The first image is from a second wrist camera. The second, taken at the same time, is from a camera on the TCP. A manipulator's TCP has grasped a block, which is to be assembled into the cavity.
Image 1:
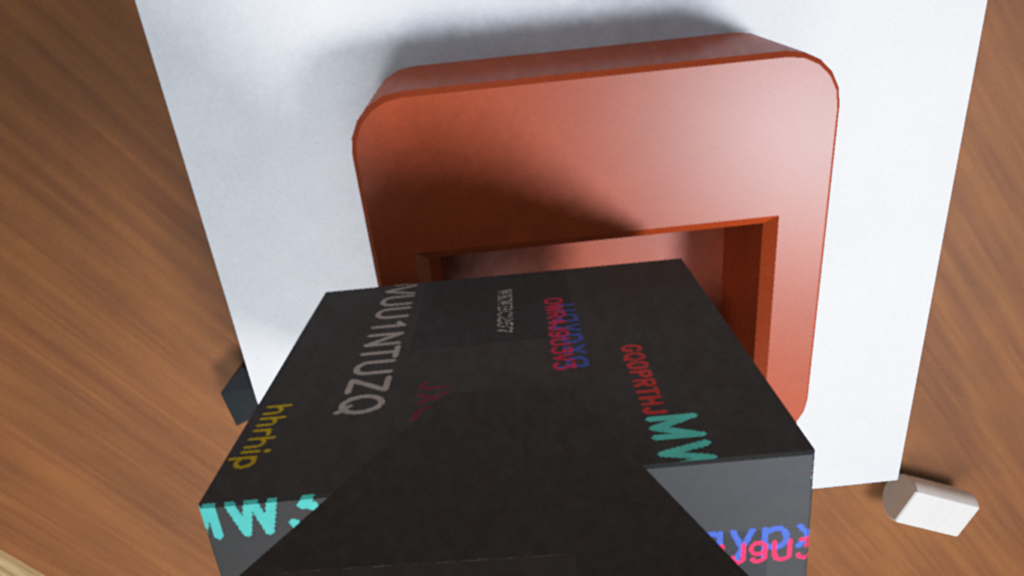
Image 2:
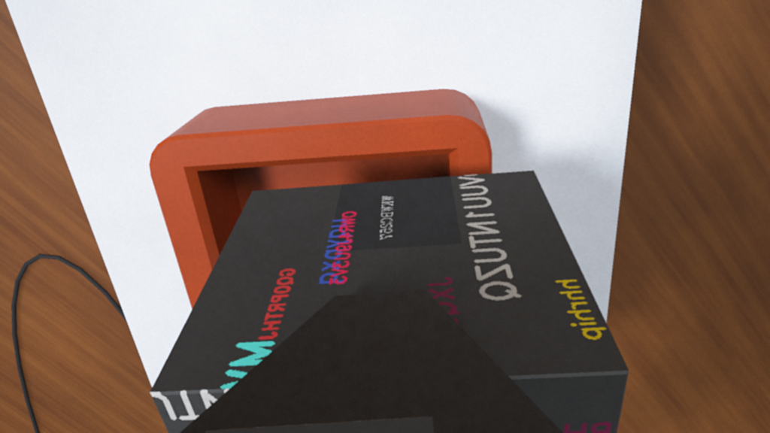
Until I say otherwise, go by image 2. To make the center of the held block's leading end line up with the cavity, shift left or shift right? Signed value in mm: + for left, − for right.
16.6

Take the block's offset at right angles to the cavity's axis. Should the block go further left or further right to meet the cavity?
left

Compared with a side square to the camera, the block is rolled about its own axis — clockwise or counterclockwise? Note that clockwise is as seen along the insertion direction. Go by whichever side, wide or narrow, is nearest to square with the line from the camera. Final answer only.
counterclockwise

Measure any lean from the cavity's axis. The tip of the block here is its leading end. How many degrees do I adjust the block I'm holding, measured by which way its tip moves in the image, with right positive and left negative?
2.5°

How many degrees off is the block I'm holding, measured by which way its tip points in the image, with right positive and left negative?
-2.5°

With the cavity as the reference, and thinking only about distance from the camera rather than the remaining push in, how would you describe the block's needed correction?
Further from the camera

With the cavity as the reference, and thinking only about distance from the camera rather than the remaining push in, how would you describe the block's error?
Closer to the camera than the target

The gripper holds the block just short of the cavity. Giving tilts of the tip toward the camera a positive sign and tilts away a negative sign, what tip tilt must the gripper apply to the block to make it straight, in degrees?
-3.8°
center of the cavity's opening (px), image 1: [601, 340]
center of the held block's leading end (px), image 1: [513, 375]
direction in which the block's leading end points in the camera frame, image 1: [-0.01, -0.37, 0.93]
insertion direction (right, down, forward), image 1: [-0.05, -0.44, 0.90]
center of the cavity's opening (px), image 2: [330, 239]
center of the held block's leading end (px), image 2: [398, 254]
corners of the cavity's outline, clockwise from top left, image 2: [193, 174], [449, 156], [455, 299], [230, 308]
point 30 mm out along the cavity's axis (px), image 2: [307, 312]
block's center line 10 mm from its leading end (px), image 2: [397, 281]
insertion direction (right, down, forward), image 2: [0.06, -0.45, 0.89]
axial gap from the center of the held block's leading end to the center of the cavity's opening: 8.9 mm
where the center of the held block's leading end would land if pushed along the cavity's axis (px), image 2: [399, 235]
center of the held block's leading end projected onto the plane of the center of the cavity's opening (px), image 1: [511, 349]

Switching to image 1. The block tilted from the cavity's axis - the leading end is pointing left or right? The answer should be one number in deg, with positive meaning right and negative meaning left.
0.9

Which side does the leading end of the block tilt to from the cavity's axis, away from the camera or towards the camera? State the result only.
away

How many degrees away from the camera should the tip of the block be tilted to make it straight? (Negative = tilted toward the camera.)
-4.5°
